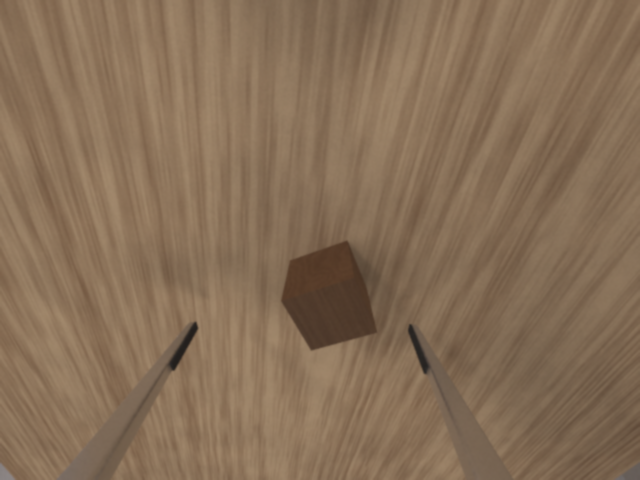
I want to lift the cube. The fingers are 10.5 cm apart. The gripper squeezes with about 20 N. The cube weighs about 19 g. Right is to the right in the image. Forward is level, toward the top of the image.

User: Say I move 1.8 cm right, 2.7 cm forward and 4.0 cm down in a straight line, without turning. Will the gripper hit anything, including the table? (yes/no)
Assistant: yes
